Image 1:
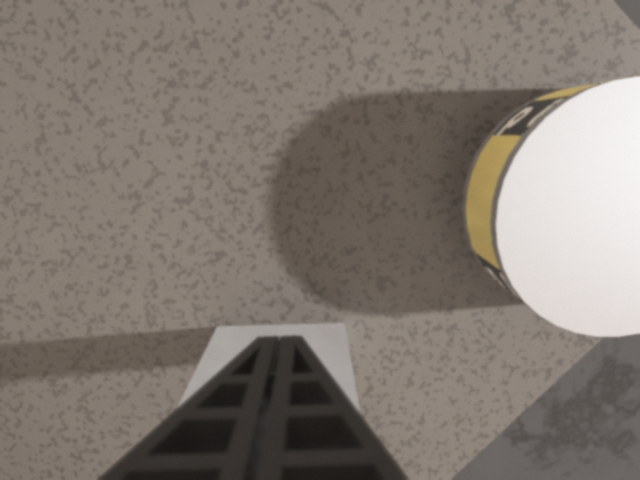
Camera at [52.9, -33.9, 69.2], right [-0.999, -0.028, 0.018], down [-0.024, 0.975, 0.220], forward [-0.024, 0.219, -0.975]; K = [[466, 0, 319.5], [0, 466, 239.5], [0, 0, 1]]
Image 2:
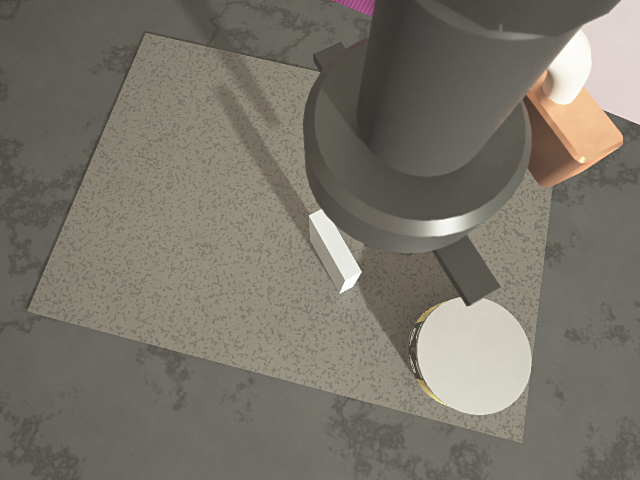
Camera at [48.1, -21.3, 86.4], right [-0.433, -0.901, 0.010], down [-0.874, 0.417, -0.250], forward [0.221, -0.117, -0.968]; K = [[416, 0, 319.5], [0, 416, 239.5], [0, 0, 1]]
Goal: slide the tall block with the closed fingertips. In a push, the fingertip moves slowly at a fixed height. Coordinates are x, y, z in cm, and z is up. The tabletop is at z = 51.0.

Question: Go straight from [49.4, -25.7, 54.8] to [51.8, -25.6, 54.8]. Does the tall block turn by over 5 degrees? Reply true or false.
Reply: false
